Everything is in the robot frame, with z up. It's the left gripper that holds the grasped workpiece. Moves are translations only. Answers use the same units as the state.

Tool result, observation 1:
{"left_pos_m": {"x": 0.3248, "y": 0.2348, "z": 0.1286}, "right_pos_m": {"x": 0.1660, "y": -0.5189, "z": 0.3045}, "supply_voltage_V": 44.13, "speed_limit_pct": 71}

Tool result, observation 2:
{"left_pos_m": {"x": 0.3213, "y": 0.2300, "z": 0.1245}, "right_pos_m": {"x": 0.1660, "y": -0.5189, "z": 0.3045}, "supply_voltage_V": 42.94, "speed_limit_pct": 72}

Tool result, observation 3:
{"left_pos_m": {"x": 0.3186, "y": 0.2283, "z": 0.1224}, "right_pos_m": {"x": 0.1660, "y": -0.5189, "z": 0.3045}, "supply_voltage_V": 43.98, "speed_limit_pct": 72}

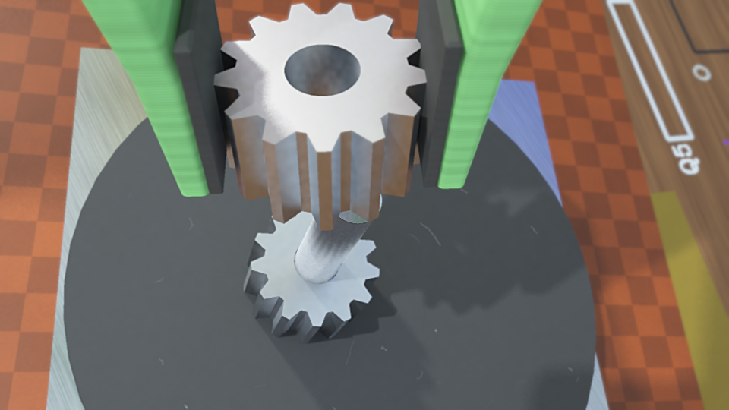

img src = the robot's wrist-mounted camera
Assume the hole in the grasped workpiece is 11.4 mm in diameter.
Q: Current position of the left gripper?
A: {"x": 0.3186, "y": 0.2283, "z": 0.1224}
